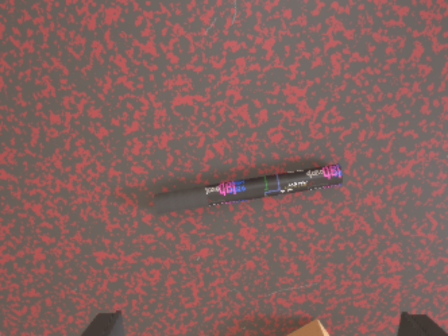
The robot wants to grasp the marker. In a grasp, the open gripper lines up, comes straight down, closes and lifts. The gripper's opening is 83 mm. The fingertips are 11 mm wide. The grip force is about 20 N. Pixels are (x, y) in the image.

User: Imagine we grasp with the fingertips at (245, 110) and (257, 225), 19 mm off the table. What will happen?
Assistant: The fingers miss it, and close on air.
